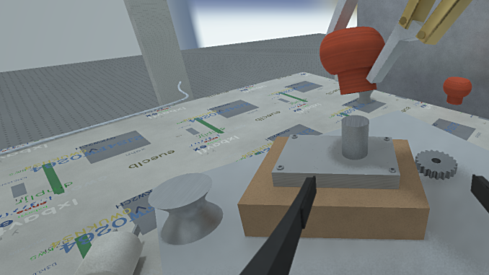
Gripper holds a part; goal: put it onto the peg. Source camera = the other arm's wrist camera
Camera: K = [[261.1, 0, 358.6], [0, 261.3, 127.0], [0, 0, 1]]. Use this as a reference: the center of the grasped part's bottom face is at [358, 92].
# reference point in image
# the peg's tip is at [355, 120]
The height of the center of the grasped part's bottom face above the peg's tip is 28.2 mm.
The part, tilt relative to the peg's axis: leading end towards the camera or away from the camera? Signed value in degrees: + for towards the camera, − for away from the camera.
20
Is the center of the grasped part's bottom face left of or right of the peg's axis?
right
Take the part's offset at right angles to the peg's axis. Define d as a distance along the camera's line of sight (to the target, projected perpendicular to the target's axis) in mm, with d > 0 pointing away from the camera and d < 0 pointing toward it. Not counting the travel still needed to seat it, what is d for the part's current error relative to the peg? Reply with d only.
-8.8
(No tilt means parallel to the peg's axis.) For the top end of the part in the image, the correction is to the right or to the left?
right
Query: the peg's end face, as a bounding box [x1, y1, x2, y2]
[341, 115, 369, 126]
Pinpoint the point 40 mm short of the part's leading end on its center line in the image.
[350, 38]
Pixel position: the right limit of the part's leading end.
[376, 89]
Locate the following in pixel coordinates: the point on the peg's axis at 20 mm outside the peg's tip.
[355, 98]
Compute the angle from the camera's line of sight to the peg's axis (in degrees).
65 degrees
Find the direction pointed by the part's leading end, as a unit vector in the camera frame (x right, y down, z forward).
[0.16, 0.98, 0.12]
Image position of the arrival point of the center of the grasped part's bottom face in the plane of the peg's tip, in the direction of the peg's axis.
[357, 125]
